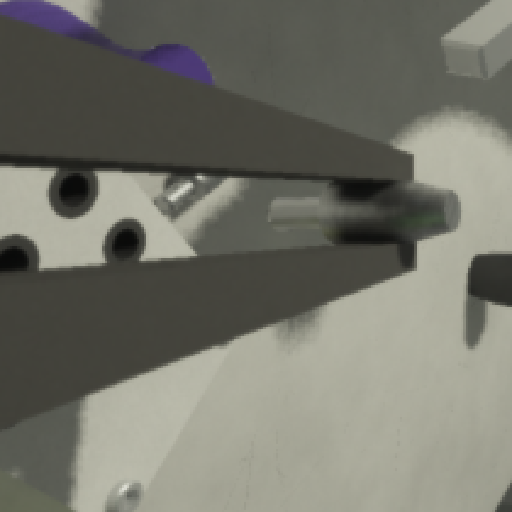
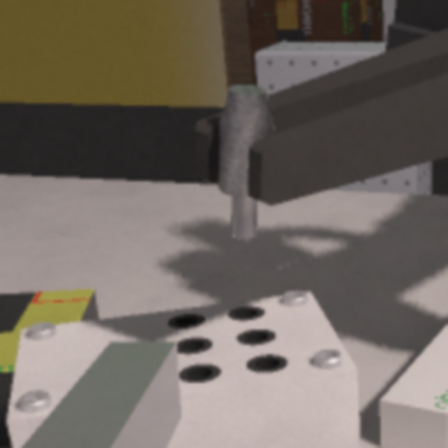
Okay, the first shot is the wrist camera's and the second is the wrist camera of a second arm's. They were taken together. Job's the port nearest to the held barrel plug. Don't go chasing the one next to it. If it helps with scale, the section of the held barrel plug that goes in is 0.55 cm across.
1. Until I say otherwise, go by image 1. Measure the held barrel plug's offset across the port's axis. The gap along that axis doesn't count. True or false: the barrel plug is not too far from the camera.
False
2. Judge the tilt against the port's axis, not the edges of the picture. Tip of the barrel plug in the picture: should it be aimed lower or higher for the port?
higher
